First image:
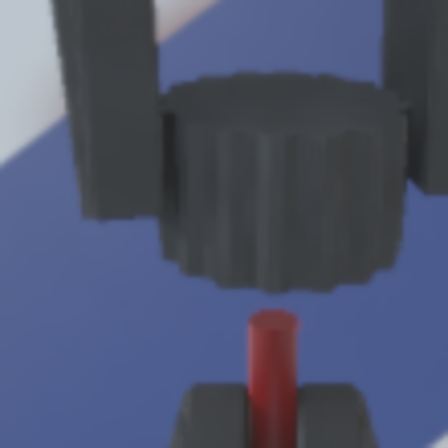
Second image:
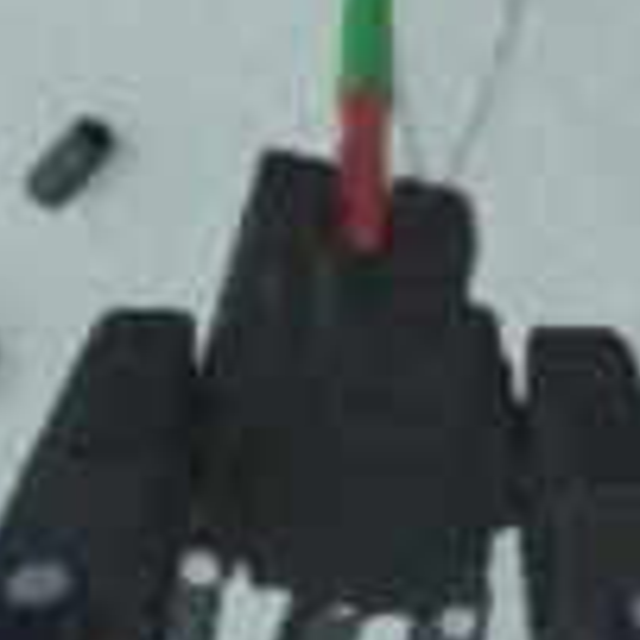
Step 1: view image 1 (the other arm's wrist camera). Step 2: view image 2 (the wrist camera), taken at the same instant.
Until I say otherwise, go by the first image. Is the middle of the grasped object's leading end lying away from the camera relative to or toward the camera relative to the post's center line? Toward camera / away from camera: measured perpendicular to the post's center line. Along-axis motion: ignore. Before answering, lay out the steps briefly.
The first image: leading end at (279, 245), post at (273, 319)
The second image: leading end at (355, 379), post at (357, 297)
Let g be the gap along the axis, d the offset away from the first image's camera, and s the offset to the right in the first image
s ≈ 0.8 mm
In the first image it looks 10.2 mm out along the axis: 0.9 g + 0.43 d = 10.2
In the second image it looks 8.9 mm out along the axis: 0.43 g - 0.88 d + 0.19 s = 8.9
Solving: g = 13.0 mm, d = -3.6 mm
=> Toward

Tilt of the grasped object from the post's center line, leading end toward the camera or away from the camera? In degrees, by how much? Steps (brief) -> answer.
Leading end at (279, 245)
10 mm back along its center line: (281, 175)
If it were straight, that would be at (279, 174)
The difference has a component of 0.0 px toward the camera
At about 2.37 px/mm, that's 0.0 / 2.37 = 0.0 mm
Its tail end leans asin(0.0 / 10) = 0° that way
=> 0°

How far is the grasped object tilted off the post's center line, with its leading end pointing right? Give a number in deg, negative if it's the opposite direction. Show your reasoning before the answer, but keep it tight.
Leading end at (279, 245)
10 mm back along its center line: (281, 175)
If it were straight, that would be at (279, 174)
The difference has a component of 1.9 px right
At about 7.52 px/mm, that's 1.9 / 7.52 = 0.3 mm
Its tail end leans asin(0.3 / 10) = 2° that way, so its leading end points left
=> -2

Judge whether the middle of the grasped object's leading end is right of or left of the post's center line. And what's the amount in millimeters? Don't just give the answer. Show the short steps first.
Leading end at (279, 245), post at (273, 319)
Gap along the axis ≈ 13.0 mm
Pushed straight on, it lands at (279, 330)
Its miss has a component of 5.8 px right
Scale that way ≈ 6.92 px/mm
Offset = 5.8 / 6.92 = 0.8 mm
=> Right, 0.8 mm
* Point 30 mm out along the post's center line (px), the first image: (273, 116)
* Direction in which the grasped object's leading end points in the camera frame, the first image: [-0.03, 0.88, 0.47]
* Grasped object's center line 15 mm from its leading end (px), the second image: (357, 451)
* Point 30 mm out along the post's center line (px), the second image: (353, 429)
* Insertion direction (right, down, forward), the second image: [0.03, -0.42, 0.91]
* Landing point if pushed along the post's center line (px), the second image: (357, 325)

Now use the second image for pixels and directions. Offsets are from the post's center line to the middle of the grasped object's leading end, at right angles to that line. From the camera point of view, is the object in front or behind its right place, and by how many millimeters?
Behind, 3.6 mm

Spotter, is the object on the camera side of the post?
No
